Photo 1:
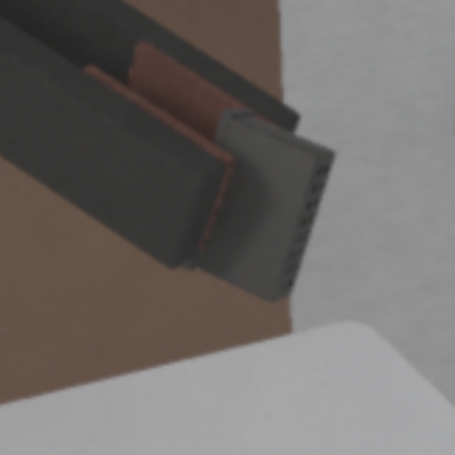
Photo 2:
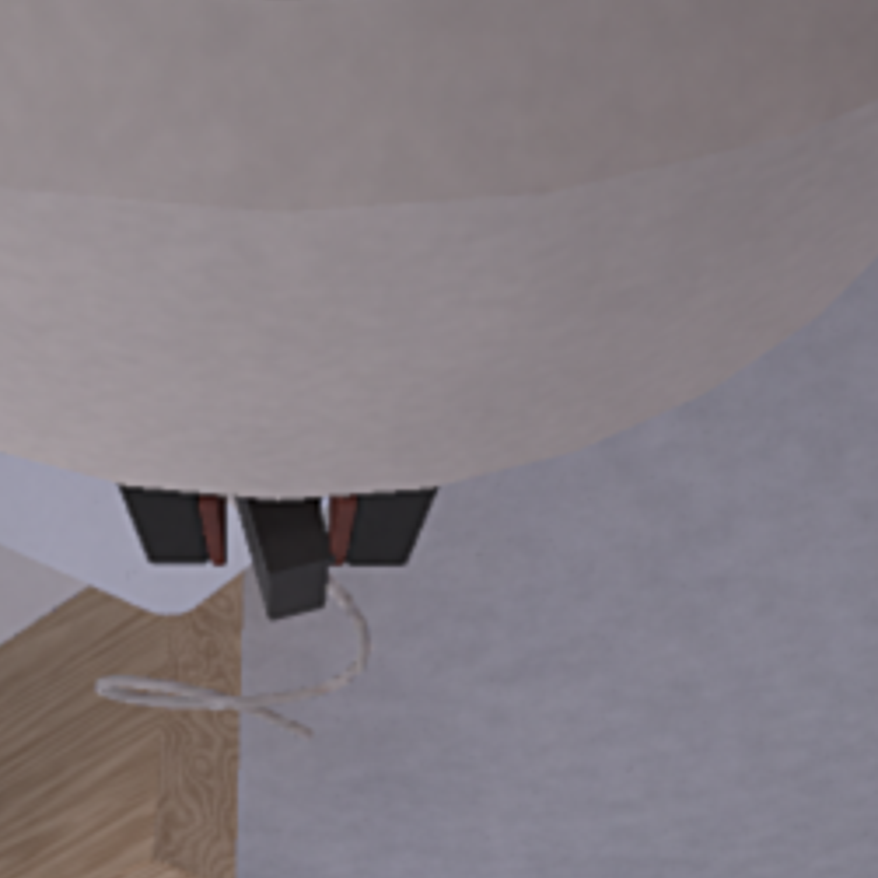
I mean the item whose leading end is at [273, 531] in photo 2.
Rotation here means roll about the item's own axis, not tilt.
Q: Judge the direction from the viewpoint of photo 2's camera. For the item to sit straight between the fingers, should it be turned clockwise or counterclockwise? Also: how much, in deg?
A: Clockwise, 15 degrees
